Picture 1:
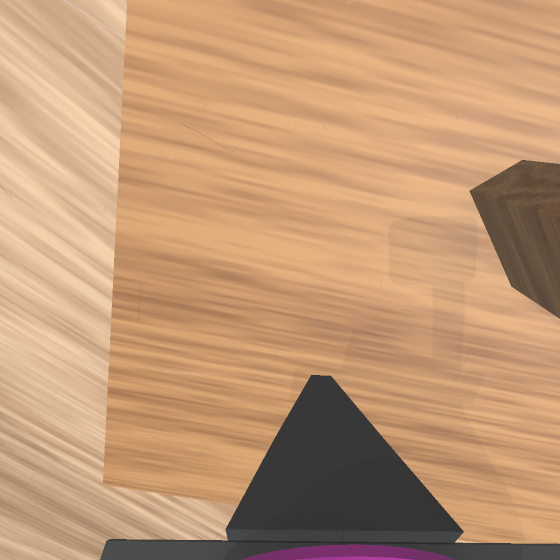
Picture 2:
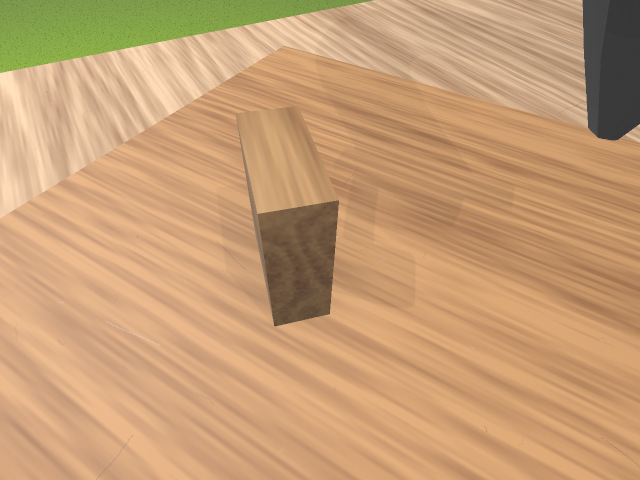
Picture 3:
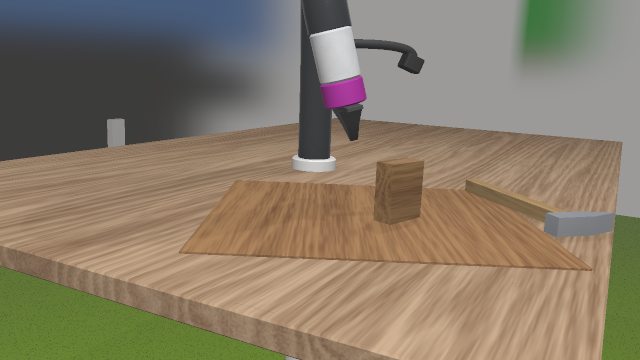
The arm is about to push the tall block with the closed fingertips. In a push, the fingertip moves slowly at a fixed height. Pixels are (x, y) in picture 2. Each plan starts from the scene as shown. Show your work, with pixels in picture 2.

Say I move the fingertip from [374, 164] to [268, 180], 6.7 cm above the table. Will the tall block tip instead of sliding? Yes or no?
Center of mass: [285, 220]
The push is 6.7 cm up, and the edge of the base is 1.5 cm past the center of mass.
Tipping takes table friction over about 0.2, and most tables have more.
Answer: Yes

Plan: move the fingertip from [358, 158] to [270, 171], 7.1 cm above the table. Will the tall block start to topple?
Center of mass: [285, 220]
The push is 7.1 cm up, and the edge of the base is 1.5 cm past the center of mass.
Tipping takes table friction over about 0.2, and most tables have more.
Answer: Yes

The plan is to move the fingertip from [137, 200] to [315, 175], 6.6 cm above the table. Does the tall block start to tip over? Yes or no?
Center of mass: [285, 220]
The push is 6.6 cm up, and the edge of the base is 1.5 cm past the center of mass.
Tipping takes table friction over about 0.2, and most tables have more.
Answer: Yes

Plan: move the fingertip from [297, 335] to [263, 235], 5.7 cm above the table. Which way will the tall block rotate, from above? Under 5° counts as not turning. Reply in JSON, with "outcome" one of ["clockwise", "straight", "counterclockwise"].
Center of mass: [285, 220]
Looking along the push, its line passes 1.5 cm left of the center of mass.
Pushing on the left turns it clockwise.
Answer: {"outcome": "clockwise"}
